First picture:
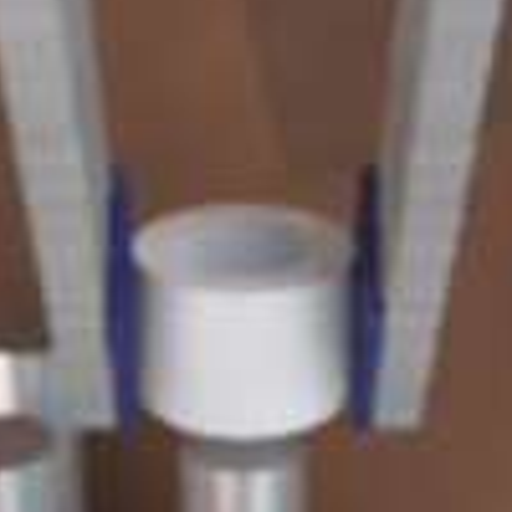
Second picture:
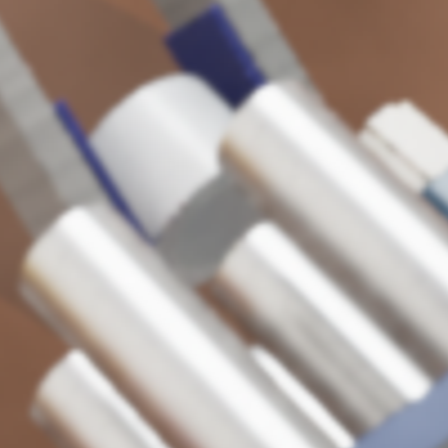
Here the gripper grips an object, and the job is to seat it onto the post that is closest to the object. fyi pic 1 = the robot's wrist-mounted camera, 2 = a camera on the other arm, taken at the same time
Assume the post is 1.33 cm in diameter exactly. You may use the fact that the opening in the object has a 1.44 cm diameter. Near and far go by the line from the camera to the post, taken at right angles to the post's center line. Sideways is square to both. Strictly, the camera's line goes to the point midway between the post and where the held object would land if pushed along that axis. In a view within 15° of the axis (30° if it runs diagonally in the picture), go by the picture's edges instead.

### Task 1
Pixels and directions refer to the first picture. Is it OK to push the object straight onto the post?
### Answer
Yes. It's lined up and straight, so slide it straight on.
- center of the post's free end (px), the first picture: (243, 441)
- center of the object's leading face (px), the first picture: (243, 386)
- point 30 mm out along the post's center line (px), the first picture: (244, 168)
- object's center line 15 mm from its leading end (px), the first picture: (243, 250)
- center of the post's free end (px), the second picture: (254, 262)
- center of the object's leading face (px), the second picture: (219, 225)
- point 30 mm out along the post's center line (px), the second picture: (102, 108)
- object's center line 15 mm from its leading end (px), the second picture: (142, 148)
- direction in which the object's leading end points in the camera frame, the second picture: [0.63, 0.62, -0.46]
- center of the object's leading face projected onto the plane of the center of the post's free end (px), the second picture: (254, 261)
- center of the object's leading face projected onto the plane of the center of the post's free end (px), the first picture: (243, 443)
